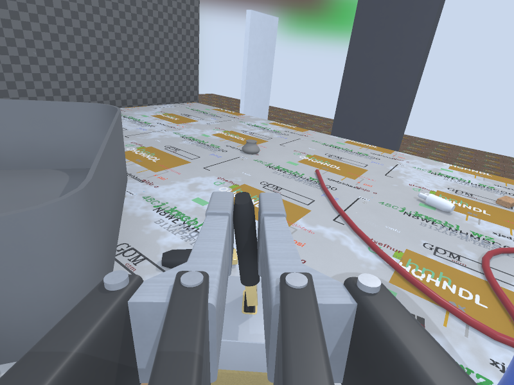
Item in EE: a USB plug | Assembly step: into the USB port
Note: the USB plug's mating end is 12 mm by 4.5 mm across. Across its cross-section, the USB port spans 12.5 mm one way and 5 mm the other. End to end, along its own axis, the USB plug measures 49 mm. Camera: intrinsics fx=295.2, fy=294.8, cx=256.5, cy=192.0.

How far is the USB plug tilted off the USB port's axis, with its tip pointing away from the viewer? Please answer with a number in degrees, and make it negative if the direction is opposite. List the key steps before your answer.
If it were straight, the USB plug would be seen about 46° from end-on
It's seen about 44° from end-on
Its tail end leans 46 - 44 = 2° toward the viewer, so its tip points away from the viewer
Answer: 2
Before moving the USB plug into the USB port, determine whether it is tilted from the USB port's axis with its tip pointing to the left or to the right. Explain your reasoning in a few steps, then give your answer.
Tip at (252, 295)
30 mm back along its center line: (246, 239)
If it were straight, that would be at (259, 238)
The difference has a component of 12.2 px to the left
At about 2.53 px/mm, that's 12.2 / 2.53 = 4.8 mm
Its tail end leans asin(4.8 / 30) = 9° that way, so its tip points to the right
Answer: Right
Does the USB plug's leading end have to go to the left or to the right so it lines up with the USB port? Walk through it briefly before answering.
Tip at (252, 295), USB port at (249, 301)
Gap along the axis ≈ 3.8 mm
Pushed straight in, it lands at (251, 302)
Its miss has a component of 1.9 px to the right
Scale that way ≈ 2.25 px/mm
Offset = 1.9 / 2.25 = 0.8 mm
Answer: Left
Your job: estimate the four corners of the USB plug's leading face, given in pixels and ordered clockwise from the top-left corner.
(247, 285), (257, 285), (257, 306), (247, 306)
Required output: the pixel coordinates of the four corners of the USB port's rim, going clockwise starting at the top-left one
(244, 291), (255, 291), (255, 313), (243, 312)
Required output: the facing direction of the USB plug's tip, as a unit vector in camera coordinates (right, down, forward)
[0.07, 0.89, 0.45]
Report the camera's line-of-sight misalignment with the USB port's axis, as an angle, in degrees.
45°
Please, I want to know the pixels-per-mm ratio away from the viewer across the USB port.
1.7
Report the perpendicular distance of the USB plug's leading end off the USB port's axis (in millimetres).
0.8 mm
